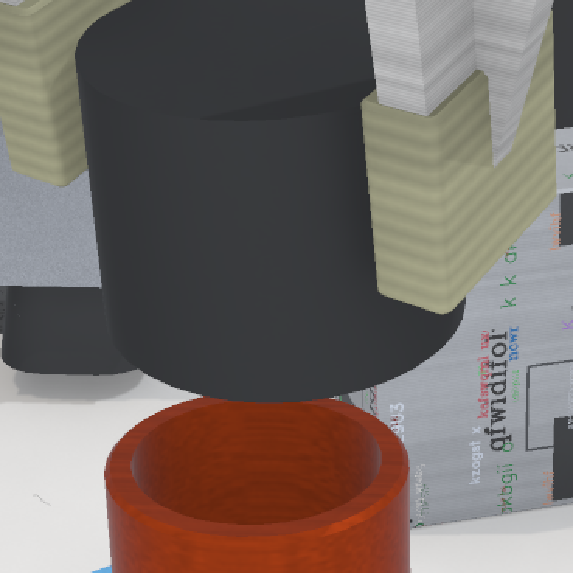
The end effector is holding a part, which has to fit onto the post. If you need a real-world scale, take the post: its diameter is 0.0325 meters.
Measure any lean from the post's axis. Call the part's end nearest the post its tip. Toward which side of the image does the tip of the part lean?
Right
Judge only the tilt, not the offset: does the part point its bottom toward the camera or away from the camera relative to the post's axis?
away
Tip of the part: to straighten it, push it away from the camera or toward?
Toward
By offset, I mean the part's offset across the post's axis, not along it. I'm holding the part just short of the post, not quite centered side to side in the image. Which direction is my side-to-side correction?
Leftward.
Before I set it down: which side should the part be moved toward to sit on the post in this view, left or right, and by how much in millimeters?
Left, 4 millimeters
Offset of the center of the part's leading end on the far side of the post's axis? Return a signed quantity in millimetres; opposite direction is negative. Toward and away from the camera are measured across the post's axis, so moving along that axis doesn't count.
+4
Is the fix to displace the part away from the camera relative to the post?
No
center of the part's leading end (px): (284, 304)
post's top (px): (255, 458)
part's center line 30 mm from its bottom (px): (267, 39)
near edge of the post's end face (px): (257, 536)
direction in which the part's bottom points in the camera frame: [0.08, 0.88, 0.47]
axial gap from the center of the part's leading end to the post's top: 16 mm
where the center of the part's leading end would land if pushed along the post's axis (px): (289, 439)
